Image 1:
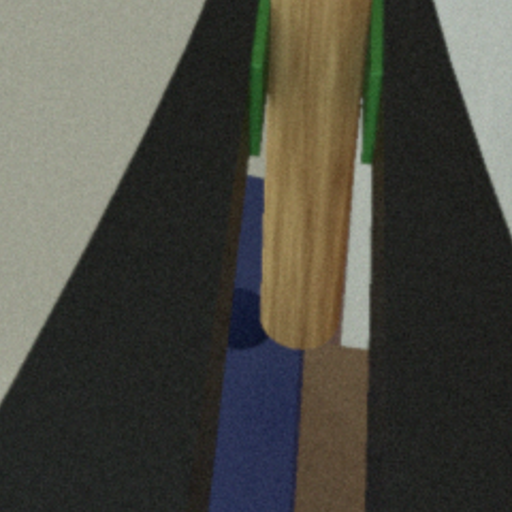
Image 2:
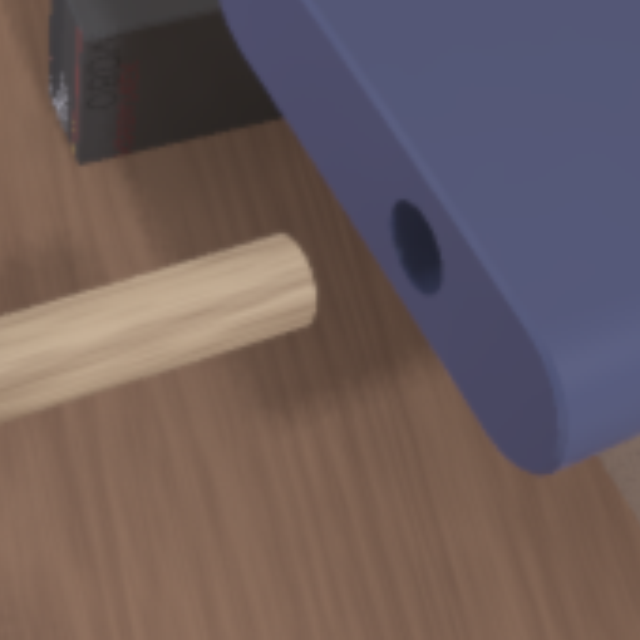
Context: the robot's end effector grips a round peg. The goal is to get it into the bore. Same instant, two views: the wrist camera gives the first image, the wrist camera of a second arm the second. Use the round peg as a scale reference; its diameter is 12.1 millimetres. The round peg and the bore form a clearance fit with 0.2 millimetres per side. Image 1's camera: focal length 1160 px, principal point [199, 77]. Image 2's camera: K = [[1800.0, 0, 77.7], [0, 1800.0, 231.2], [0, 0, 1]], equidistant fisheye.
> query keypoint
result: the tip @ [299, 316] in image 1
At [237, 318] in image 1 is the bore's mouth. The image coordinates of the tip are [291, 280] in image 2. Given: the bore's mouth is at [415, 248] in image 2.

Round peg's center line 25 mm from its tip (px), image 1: [307, 209]
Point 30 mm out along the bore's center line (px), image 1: [256, 200]
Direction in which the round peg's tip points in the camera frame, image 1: [0.02, 0.75, 0.67]
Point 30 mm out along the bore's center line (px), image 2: [197, 326]
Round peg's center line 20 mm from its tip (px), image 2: [150, 323]
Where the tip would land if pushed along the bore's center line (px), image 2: [376, 249]
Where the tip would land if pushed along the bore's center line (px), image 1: [289, 361]
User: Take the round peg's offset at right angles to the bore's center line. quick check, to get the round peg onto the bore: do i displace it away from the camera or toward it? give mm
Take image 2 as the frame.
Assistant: toward the camera, 11.6 mm
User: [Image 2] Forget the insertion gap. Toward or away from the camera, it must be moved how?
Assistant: Toward the camera
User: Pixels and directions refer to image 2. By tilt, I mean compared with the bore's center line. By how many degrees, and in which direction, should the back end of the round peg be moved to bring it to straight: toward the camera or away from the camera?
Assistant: 5°, away from the camera
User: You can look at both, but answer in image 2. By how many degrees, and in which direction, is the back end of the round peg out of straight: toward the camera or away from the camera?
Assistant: 5°, toward the camera
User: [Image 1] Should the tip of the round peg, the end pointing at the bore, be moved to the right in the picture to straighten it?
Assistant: No
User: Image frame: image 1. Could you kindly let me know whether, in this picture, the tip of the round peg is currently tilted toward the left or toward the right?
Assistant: The tip is tilted toward the right.
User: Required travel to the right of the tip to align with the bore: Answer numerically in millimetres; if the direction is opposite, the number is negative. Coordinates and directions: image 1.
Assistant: -9.8
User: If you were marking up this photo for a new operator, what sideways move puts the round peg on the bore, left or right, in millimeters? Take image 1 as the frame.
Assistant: Left, 9.8 mm
